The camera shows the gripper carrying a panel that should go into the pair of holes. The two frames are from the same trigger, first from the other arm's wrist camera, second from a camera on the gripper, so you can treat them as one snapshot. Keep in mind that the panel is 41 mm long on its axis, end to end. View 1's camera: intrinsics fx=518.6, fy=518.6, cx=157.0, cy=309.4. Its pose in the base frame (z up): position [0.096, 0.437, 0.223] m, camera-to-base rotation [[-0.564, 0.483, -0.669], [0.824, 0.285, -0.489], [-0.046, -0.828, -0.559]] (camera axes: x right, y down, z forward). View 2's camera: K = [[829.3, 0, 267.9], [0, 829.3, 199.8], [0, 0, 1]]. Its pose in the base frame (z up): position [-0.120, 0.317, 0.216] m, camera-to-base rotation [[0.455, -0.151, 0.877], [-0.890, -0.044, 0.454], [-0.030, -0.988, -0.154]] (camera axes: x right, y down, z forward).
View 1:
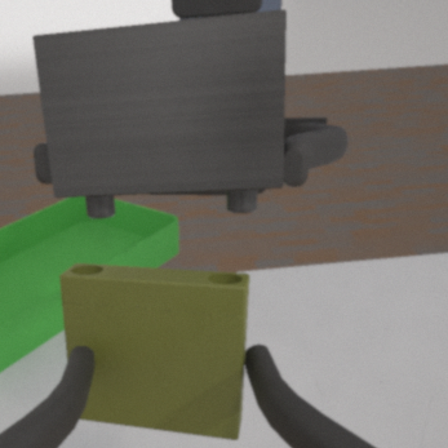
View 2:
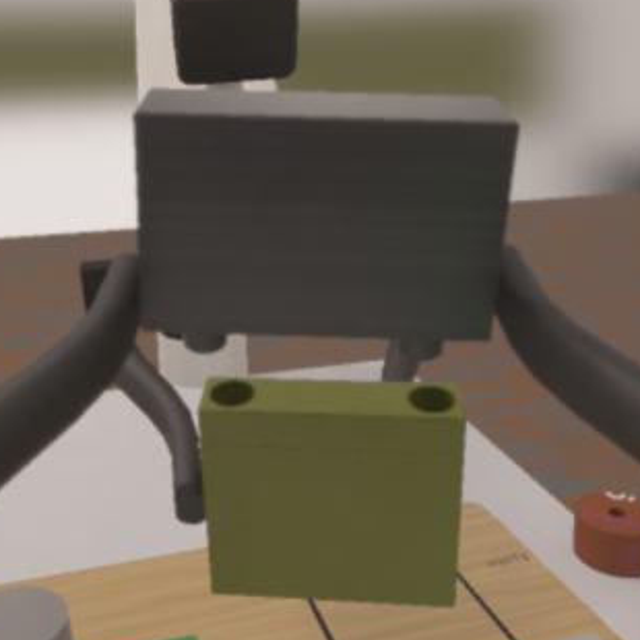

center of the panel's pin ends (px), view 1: [170, 214]
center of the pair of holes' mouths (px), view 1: [154, 274]
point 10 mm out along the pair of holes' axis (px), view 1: [153, 234]
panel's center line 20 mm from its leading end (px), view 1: [165, 127]
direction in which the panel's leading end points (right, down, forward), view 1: [0.07, 0.93, 0.36]
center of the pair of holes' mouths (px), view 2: [330, 396]
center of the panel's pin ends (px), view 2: [312, 347]
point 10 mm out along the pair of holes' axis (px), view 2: [330, 346]
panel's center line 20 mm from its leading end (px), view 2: [317, 235]
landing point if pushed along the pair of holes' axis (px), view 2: [313, 418]
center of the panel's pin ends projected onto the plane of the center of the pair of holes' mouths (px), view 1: [170, 267]

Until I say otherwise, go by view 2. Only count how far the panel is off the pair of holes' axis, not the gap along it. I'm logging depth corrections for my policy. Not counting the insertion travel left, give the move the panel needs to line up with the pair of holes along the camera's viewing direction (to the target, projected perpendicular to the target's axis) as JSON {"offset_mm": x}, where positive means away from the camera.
{"offset_mm": 6.3}

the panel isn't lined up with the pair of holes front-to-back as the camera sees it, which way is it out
forward, toward the camera

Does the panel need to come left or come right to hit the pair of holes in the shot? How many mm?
Right, 3.0 mm

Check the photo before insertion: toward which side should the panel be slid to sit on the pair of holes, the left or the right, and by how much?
The right, 3.0 mm

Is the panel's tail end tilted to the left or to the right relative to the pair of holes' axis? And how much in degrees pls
3° right

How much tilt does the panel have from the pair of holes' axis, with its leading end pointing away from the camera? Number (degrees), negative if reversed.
0

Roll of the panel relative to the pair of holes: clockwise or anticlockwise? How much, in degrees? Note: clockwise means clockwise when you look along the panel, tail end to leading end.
5° anticlockwise
